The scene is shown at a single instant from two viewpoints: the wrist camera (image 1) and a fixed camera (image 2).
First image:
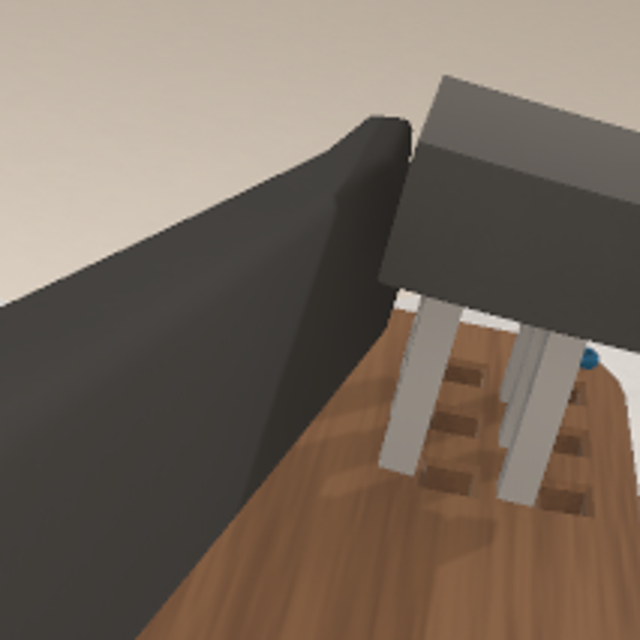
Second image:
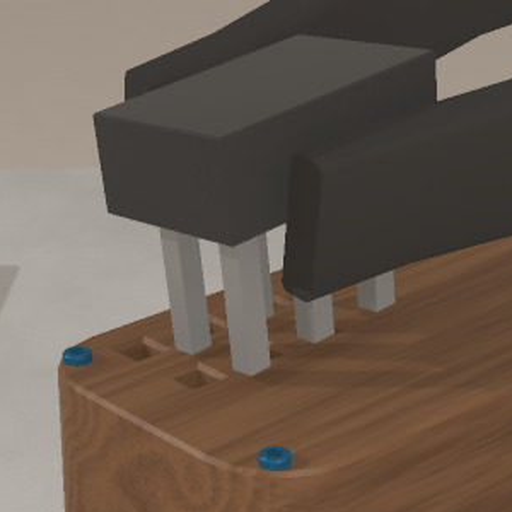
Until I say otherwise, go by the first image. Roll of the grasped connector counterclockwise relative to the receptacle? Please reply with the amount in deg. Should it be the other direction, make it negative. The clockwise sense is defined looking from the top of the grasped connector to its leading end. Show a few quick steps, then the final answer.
Across its leading end, its midline runs from [390, 408] to [531, 446]
Matched to the receptacle, that would run from [390, 408] to [531, 446]
So it's rolled about 0°
So: 0
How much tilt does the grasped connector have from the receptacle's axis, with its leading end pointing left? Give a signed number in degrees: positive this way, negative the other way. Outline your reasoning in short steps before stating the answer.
Leading end at [461, 428]
30 mm back along its center line: [538, 175]
If it were straight, that would be at [514, 176]
The difference has a component of 23.4 px right
At about 9.9 px/mm, that's 23.4 / 9.9 = 2.4 mm
Its top leans asin(2.4 / 30) = 5° that way, so its leading end points left
So: +5
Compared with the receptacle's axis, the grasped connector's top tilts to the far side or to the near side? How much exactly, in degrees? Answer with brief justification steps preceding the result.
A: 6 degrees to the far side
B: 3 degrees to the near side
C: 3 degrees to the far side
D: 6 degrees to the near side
If it were straight, the grasped connector would be seen about 59° from end-on
It's seen about 65° from end-on
Its top leans 65 - 59 = 6° to the far side, so its leading end points to the near side
So: A
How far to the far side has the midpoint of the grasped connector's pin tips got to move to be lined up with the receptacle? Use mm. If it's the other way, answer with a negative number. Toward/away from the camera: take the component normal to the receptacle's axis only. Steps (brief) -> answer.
The first image: leading end at [461, 428], receptacle at [509, 430]
The second image: leading end at [285, 325], receptacle at [231, 337]
Let g be the gap along the axis, d the offset away from the first image's camera, and s the offset to the right in the first image
s ≈ -5.2 mm
In the first image it looks -1.0 mm out along the axis: 0.86 g + 0.5 d + 0.01 s = -1.0
In the second image it looks 1.6 mm out along the axis: 0.91 g - 0.26 d + 0.32 s = 1.6
Solving: g = 2.0 mm, d = -5.4 mm
So: +5.4
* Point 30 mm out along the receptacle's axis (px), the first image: [563, 189]
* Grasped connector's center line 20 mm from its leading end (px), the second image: [272, 188]
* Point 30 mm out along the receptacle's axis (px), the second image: [236, 126]
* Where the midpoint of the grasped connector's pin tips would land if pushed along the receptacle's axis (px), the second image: [284, 339]
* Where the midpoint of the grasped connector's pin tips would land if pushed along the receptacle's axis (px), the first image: [457, 443]
